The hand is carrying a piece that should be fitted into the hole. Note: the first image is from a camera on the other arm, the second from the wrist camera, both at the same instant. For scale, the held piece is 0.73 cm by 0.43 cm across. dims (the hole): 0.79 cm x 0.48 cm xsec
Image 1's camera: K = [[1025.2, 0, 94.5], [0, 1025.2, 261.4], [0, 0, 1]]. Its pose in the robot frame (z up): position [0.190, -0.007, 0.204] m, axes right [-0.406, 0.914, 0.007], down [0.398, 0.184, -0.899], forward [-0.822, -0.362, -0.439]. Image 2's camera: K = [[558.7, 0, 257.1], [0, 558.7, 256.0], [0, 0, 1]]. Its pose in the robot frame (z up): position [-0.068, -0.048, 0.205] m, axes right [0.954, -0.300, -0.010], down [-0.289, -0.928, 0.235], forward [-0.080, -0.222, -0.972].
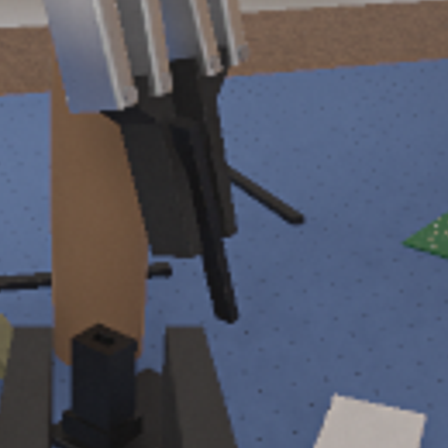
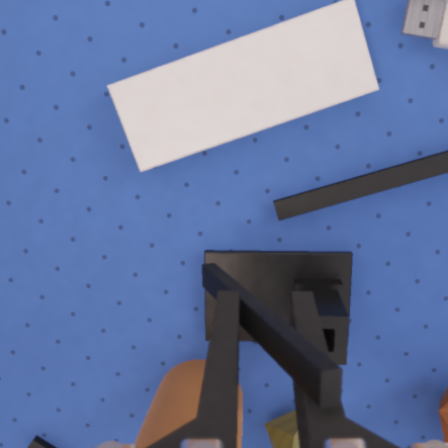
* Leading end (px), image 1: [227, 317]
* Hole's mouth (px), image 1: [103, 339]
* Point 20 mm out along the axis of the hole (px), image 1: [104, 282]
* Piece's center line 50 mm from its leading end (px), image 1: [201, 201]
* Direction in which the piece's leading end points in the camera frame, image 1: [0.24, 0.72, 0.65]
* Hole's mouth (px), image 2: [326, 340]
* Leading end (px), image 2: [208, 274]
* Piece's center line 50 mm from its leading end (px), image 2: [270, 331]
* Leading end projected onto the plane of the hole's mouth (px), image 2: [209, 274]
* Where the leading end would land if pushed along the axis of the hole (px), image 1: [227, 319]
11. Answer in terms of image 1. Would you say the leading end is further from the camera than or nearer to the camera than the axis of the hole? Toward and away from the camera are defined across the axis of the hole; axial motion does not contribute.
Further
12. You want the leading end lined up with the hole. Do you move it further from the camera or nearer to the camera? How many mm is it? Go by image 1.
Nearer, 16 mm
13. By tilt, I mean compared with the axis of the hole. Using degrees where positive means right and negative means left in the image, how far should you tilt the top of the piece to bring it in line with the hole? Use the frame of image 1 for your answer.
13°
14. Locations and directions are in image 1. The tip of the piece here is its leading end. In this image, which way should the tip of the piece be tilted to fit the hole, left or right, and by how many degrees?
Left, 13 degrees
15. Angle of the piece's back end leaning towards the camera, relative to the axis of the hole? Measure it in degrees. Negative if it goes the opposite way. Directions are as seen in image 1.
17
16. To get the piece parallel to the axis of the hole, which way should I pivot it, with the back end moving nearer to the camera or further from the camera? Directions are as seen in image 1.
Further
